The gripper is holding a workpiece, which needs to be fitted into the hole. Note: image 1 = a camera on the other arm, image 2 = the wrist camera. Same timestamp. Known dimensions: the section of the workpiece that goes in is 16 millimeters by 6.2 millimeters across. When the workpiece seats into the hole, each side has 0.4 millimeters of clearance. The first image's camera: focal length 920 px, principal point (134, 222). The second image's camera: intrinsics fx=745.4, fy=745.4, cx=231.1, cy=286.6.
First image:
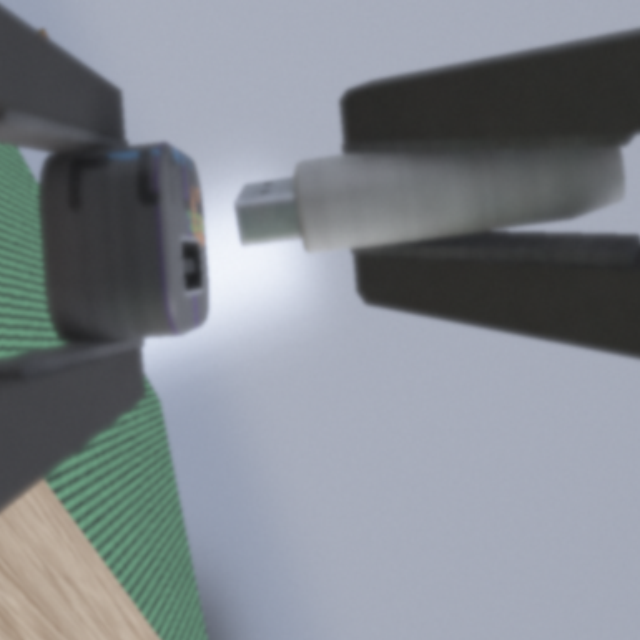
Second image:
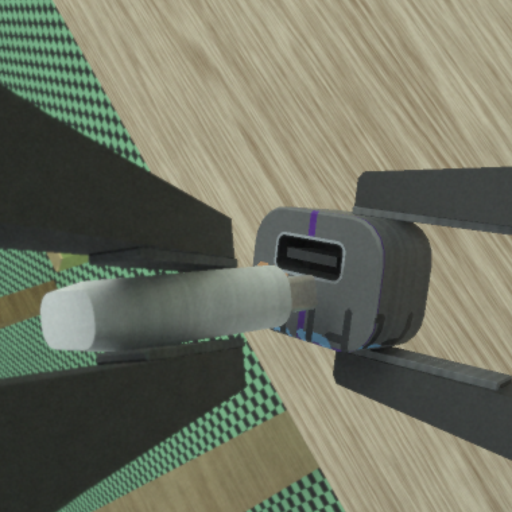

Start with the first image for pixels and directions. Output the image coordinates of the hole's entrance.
(192, 265)

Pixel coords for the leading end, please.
(242, 214)

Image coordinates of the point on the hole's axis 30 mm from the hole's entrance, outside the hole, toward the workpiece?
(415, 248)

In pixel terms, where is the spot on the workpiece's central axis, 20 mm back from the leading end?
(394, 192)

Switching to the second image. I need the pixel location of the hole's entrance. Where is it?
(308, 257)

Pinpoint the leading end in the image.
(284, 293)

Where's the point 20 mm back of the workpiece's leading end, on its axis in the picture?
(202, 303)

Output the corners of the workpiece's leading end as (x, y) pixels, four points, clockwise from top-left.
(253, 279), (315, 274), (318, 308), (256, 311)

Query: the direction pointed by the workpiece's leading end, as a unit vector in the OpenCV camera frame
[0.74, -0.08, 0.67]

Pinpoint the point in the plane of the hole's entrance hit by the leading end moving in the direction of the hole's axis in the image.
(312, 291)

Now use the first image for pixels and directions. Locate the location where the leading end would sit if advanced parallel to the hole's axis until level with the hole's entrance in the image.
(186, 219)

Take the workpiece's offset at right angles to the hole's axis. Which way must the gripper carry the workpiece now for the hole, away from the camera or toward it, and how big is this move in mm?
Away from the camera, 1.9 mm.

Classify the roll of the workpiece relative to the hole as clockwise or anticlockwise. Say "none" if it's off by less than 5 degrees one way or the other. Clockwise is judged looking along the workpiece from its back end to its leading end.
anticlockwise

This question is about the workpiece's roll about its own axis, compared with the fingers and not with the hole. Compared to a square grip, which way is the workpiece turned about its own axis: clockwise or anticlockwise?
clockwise

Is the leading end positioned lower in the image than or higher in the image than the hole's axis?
higher

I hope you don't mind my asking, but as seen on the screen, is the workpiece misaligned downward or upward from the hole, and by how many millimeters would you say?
Upward, 6.5 mm
